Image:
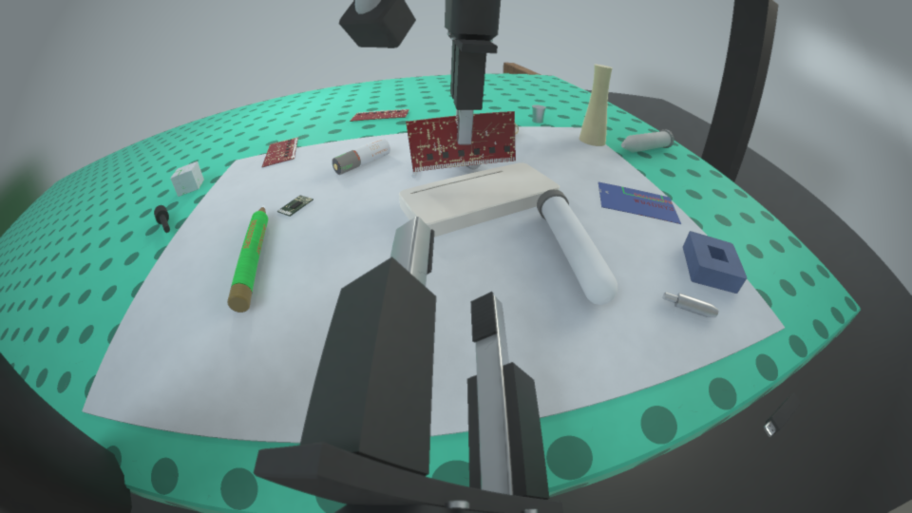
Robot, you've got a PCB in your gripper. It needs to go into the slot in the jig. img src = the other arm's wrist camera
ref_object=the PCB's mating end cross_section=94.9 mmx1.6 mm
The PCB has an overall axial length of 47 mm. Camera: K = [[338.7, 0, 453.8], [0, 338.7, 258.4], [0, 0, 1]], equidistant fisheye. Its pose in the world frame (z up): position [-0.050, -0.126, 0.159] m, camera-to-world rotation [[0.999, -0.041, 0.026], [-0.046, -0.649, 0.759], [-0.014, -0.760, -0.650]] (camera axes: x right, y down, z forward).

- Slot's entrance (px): (459, 181)
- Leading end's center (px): (464, 165)
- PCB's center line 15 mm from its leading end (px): (463, 150)
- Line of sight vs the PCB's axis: 70°
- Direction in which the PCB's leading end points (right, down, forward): [0.08, 0.81, 0.58]
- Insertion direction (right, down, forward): [0.01, 0.76, 0.65]
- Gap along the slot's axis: 14.2 mm
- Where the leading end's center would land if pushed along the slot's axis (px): (464, 179)

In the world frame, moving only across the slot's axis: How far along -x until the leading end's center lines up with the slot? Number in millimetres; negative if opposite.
5.3

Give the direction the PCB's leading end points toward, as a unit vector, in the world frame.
[0.07, -0.08, -0.99]

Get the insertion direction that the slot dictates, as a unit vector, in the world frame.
[0.00, 0.00, -1.00]

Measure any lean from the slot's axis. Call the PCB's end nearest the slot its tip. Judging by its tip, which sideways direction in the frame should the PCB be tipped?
Left

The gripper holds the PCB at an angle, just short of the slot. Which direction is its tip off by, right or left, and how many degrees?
Right, 4 degrees

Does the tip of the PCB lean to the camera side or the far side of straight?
It leans to the camera side, by 5°.

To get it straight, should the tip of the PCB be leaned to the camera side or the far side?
Lean it 5° to the far side.

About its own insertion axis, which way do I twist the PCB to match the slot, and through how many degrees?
Counterclockwise, through 20 degrees.

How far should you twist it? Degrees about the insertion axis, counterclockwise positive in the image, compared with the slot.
+20

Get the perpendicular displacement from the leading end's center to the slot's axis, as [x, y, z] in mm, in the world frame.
[-5.3, -2.8, 0.0]

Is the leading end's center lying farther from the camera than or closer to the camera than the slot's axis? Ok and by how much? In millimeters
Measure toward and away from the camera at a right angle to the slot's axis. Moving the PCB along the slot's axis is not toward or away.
Farther, 3.1 mm
